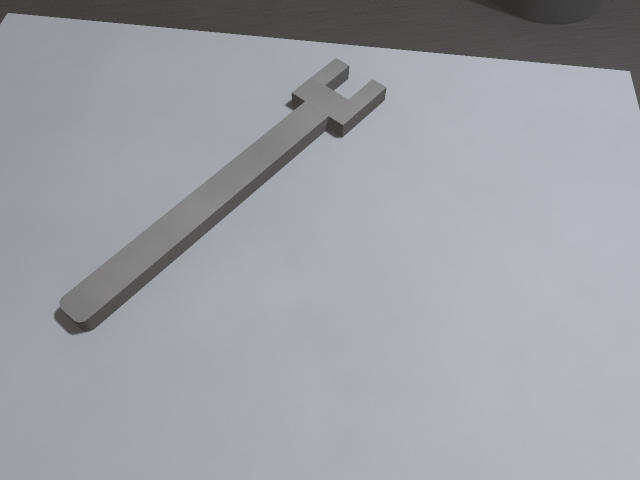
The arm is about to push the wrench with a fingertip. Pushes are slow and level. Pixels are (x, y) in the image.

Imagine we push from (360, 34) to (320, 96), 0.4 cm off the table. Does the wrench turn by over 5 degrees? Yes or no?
No
